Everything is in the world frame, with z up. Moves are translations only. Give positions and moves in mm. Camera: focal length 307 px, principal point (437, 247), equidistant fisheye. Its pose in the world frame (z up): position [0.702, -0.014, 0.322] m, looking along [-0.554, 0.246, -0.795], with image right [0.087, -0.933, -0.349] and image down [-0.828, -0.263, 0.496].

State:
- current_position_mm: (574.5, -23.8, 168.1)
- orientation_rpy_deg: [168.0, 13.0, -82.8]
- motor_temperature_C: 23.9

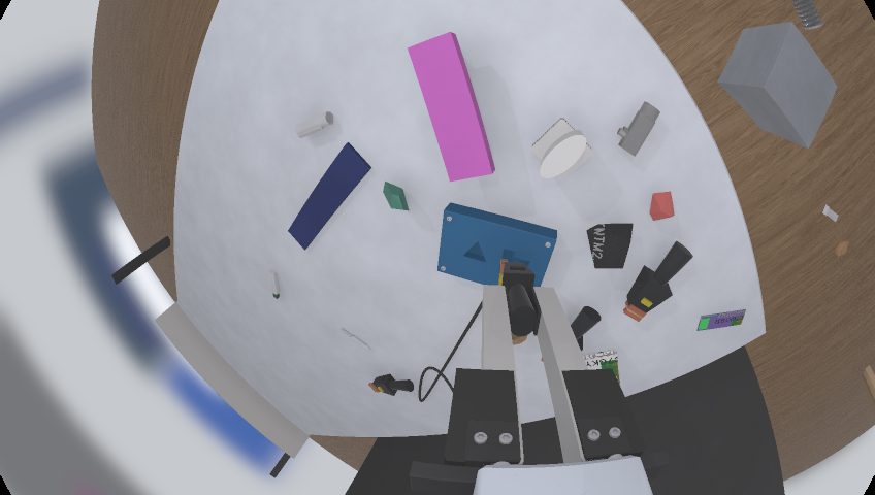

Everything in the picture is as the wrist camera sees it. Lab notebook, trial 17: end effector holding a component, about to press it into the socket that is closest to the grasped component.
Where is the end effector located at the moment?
(574.5, -23.8, 168.1)
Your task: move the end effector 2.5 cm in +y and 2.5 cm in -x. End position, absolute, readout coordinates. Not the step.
(549.5, 1.2, 168.1)
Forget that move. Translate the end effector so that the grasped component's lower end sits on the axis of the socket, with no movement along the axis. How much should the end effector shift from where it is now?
(-0.4, -0.9, 0.0)
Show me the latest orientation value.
[168.0, 13.0, -82.8]
